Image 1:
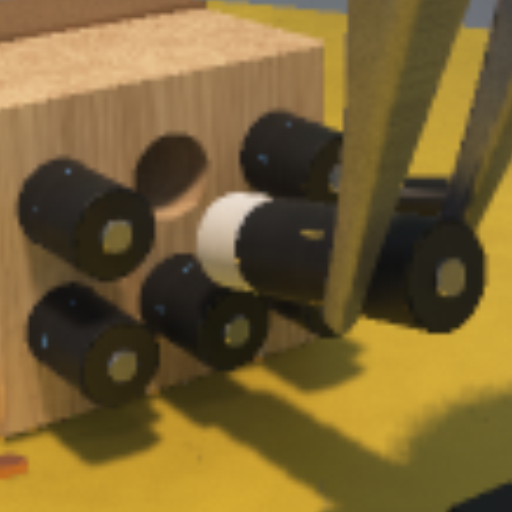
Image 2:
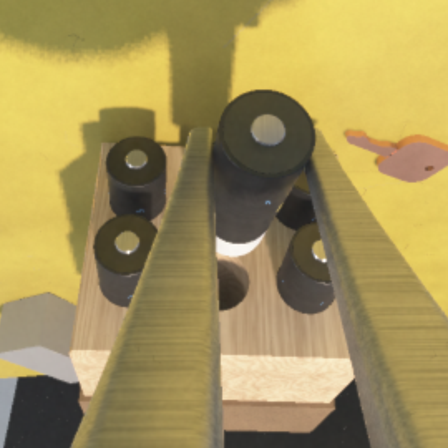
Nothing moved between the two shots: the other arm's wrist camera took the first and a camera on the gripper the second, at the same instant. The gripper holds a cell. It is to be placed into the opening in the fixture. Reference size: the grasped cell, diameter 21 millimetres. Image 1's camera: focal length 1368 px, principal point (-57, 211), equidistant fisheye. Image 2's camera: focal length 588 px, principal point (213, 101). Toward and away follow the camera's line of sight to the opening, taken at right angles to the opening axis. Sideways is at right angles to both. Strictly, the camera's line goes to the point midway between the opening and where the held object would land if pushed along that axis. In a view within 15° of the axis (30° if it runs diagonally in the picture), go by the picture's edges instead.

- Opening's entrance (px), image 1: (171, 176)
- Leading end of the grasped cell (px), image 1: (235, 239)
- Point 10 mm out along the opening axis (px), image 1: (194, 187)
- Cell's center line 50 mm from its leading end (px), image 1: (378, 265)
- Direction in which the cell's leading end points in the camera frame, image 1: [-0.37, -0.08, 0.93]
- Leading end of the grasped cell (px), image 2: (231, 223)
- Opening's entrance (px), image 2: (218, 280)
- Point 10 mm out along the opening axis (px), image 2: (221, 268)
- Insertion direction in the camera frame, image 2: [-0.08, 0.63, 0.77]
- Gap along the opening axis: 29 mm
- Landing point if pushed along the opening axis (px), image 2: (223, 261)
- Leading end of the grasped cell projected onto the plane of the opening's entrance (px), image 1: (166, 205)
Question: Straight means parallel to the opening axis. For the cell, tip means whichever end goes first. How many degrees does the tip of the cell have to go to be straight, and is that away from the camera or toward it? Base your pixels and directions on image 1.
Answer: 7°, toward the camera
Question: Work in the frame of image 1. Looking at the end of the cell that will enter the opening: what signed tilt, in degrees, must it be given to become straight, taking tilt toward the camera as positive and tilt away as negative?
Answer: 7°
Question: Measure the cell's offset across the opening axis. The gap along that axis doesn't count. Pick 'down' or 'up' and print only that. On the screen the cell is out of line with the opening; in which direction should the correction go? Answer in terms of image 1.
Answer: up
